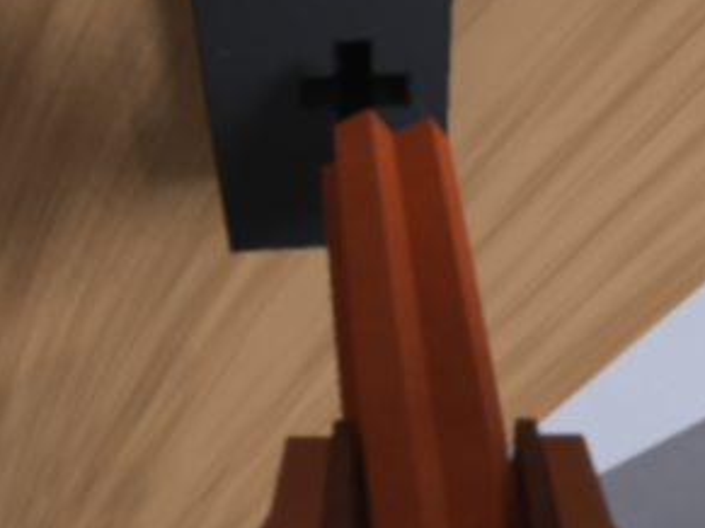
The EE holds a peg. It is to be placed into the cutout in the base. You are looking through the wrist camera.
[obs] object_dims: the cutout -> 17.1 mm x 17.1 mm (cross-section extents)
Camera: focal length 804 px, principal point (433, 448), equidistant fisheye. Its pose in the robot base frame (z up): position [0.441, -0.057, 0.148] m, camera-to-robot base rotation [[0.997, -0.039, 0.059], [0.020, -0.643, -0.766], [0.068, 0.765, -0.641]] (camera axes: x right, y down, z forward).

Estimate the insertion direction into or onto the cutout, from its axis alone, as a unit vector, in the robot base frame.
[0.00, 0.00, -1.00]

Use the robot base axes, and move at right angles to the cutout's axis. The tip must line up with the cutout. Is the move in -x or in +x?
-x

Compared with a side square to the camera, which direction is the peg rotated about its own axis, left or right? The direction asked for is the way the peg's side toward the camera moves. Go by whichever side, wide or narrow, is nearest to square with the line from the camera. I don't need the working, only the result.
Left

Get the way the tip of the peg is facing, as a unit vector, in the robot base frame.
[-0.07, 0.29, -0.95]

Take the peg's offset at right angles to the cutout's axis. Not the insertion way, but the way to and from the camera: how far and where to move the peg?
1 mm closer to the camera

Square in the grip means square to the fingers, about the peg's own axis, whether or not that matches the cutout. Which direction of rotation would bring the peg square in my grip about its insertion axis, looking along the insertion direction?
Clockwise

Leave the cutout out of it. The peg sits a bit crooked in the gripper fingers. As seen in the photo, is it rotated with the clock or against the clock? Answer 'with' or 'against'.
against

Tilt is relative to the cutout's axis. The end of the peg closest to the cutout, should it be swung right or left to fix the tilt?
It should be swung right.

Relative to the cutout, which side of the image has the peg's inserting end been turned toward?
Left

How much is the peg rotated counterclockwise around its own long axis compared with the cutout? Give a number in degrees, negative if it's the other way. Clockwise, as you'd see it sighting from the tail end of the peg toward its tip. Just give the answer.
30

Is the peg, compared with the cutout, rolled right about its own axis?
No

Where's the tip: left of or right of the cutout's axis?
Right

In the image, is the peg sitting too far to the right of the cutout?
Yes

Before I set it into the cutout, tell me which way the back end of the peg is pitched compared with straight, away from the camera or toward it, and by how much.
Away from the camera by 17°

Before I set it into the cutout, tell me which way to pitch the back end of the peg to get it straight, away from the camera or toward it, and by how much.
Toward the camera by 17°
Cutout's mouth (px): (353, 91)
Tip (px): (384, 153)
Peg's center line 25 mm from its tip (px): (405, 305)
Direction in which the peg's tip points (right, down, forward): [-0.13, -0.91, 0.38]

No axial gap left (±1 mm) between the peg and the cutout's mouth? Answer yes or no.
No
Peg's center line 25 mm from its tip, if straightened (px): (389, 262)
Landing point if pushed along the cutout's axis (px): (382, 95)
